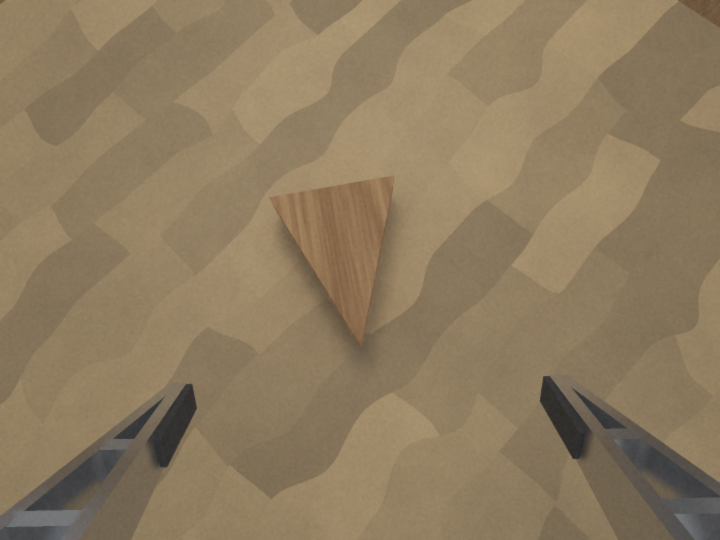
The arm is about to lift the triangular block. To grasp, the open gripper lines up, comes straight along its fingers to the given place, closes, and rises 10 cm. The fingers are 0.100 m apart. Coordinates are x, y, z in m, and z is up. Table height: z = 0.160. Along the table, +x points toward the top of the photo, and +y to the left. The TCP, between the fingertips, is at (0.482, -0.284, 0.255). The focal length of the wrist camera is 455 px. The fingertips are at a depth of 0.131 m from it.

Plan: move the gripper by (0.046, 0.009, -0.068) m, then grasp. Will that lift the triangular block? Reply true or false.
false
